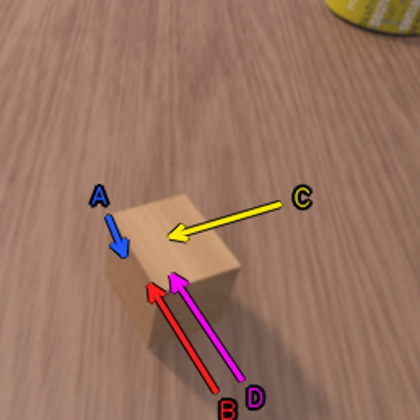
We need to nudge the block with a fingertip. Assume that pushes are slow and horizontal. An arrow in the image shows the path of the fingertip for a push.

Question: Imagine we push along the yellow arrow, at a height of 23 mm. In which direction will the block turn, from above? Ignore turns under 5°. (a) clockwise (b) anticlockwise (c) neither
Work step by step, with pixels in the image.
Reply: The push goes from (279, 204) to (171, 236).
In the image, it goes mostly left.
The center of mass is at (166, 269). Projected to the push's height, it's at (168, 257).
The push's line passes above the center of mass.
Pushing left, above the center of mass, turns it counterclockwise.
Answer: b
